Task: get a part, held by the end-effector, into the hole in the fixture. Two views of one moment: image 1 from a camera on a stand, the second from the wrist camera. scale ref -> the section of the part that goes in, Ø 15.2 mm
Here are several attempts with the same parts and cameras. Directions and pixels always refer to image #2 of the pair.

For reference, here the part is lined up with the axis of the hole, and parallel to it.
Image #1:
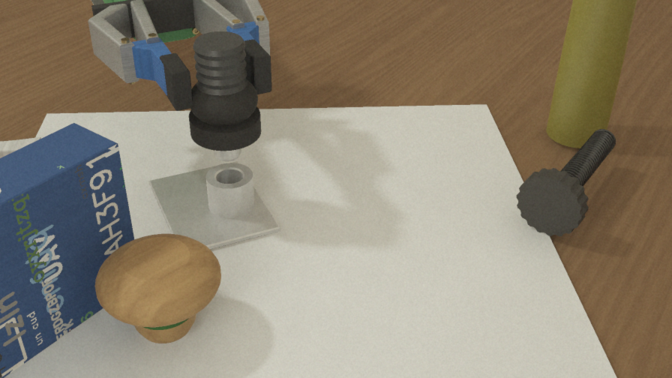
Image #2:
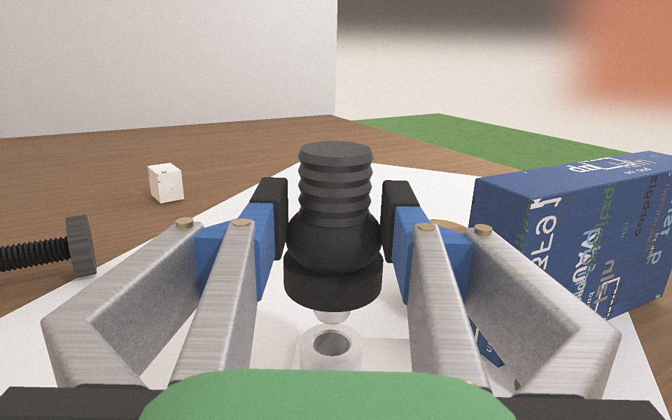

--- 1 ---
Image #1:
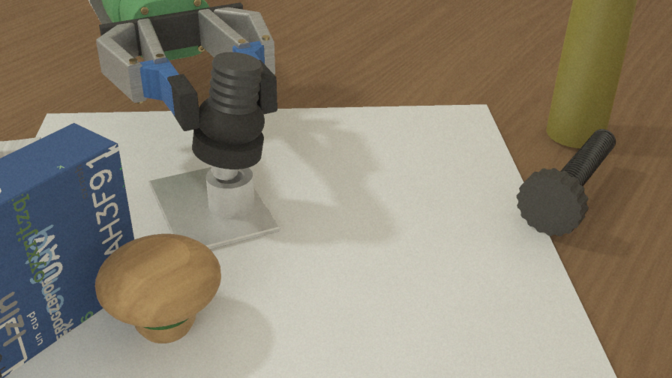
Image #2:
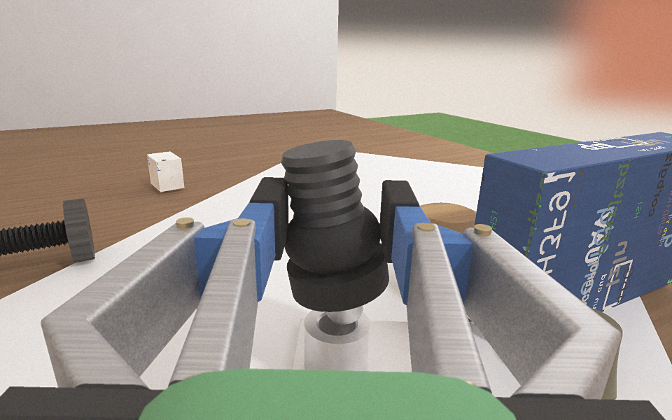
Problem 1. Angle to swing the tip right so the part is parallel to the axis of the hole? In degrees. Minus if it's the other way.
-10
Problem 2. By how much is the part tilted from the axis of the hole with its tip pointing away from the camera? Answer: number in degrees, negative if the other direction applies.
-1
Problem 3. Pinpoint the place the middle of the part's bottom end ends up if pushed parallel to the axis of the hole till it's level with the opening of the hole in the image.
(345, 320)

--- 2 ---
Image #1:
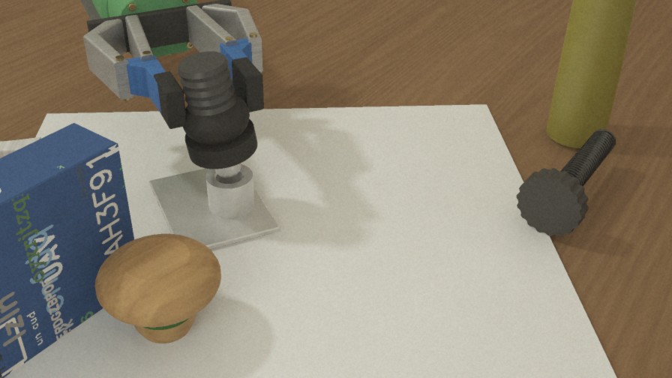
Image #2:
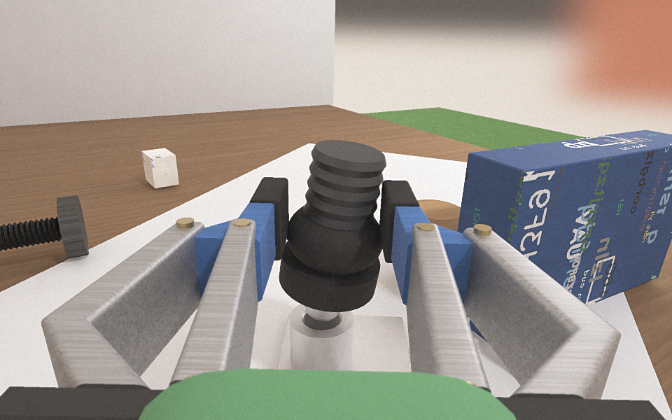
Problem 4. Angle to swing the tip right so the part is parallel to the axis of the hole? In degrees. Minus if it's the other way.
8
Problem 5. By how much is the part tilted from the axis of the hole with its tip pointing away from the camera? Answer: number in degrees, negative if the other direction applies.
2
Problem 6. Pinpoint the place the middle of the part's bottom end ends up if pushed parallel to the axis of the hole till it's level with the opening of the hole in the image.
(321, 317)

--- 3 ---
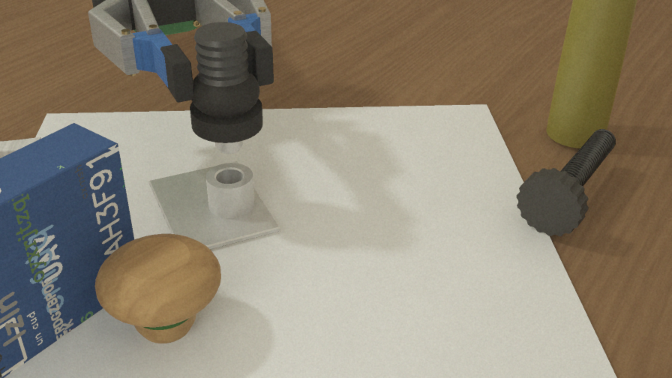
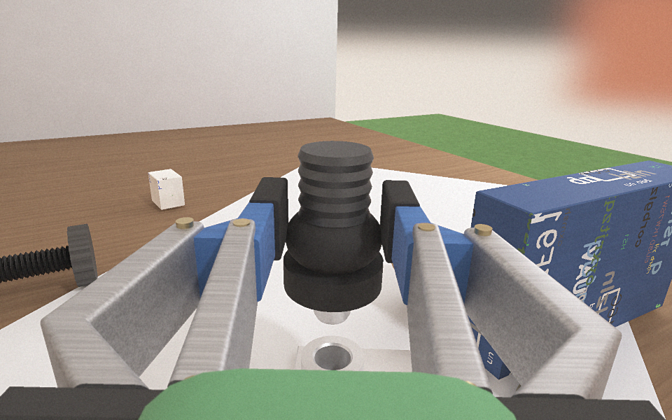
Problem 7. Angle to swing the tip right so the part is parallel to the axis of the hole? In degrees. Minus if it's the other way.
0
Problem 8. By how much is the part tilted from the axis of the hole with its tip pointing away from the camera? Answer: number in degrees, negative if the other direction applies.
0
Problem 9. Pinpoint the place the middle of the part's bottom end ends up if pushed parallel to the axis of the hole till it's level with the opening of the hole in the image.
(331, 353)

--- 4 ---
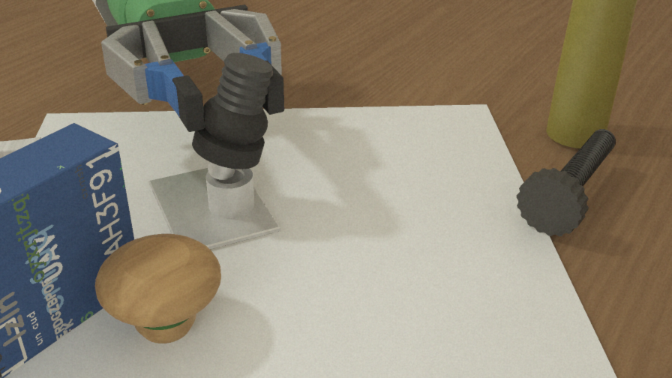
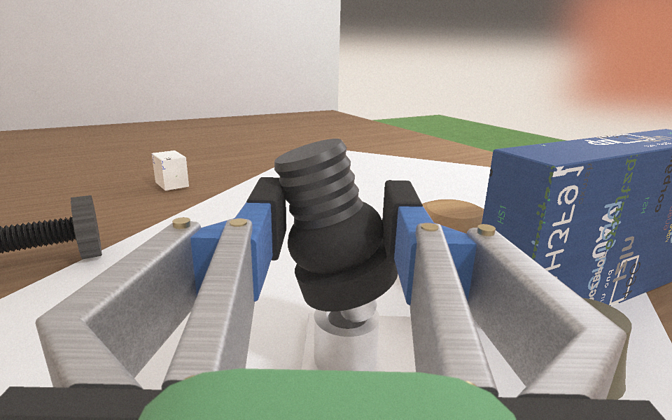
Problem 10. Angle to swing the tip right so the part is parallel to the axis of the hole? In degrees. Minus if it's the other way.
-18
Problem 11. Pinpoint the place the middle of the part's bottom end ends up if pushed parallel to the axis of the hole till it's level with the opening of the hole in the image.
(360, 316)
